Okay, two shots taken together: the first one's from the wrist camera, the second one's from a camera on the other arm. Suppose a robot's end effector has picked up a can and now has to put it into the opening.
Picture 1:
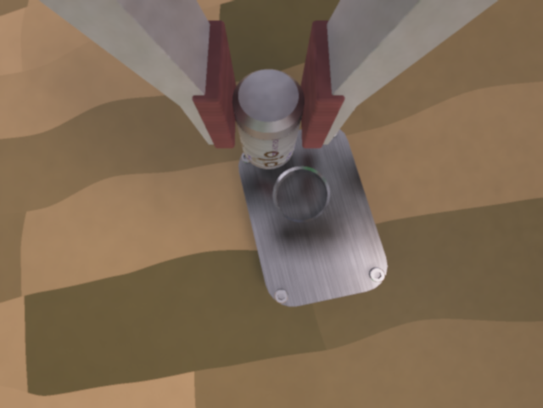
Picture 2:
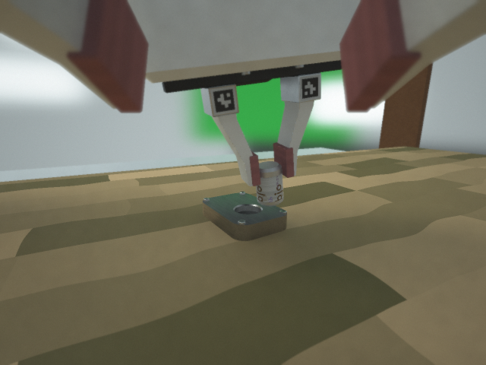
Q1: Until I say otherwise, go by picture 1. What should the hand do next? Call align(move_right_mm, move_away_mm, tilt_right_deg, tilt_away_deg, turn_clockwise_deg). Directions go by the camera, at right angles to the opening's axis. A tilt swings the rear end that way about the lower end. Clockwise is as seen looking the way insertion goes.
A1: align(7.2, -20.5, -10, -3, 0)

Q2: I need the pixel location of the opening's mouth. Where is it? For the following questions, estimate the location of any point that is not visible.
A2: (300, 193)

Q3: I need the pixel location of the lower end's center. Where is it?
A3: (268, 147)

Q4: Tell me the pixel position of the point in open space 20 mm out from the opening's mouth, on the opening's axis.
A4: (300, 184)

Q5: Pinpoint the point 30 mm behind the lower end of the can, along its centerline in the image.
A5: (268, 95)

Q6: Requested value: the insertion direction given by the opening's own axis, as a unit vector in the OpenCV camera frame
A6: [0.16, 0.12, 0.98]

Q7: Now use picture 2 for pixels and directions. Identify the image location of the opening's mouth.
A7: (248, 208)

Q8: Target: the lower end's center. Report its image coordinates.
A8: (270, 201)

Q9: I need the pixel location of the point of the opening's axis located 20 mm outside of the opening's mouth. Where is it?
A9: (248, 185)

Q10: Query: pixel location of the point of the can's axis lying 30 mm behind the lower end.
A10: (267, 165)

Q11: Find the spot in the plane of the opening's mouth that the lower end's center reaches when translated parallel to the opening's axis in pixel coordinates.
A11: (270, 214)

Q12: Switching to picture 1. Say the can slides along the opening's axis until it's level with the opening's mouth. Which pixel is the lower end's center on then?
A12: (272, 156)

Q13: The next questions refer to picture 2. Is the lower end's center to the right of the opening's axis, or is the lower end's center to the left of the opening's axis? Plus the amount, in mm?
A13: right, 18.3 mm

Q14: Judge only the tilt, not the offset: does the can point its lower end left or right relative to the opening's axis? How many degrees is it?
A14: right, 6°

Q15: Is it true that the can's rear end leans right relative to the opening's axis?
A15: no
